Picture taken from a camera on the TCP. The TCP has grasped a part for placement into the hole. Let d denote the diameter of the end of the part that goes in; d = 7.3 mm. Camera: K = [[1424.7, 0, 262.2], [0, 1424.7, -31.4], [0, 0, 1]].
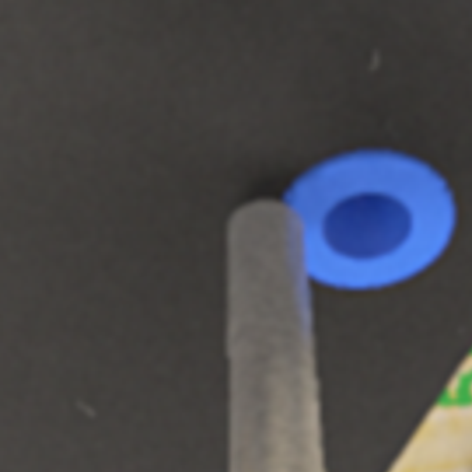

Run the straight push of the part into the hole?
Not yet. Shift the part 9.8 mm right and 4.0 mm farther from the camera. Then guide it straight in.

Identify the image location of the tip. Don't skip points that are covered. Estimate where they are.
(265, 222)

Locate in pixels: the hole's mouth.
(367, 226)

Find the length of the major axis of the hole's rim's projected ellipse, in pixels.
92 px

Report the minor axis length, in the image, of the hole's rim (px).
67 px

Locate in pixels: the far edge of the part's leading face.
(269, 242)

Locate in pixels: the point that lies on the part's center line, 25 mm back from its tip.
(275, 429)

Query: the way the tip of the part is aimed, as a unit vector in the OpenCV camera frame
[-0.03, -0.53, 0.85]

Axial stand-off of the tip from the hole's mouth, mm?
1.7 mm

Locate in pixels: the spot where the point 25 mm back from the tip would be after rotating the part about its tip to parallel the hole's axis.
(285, 433)

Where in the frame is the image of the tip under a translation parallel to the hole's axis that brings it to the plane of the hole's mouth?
(264, 210)
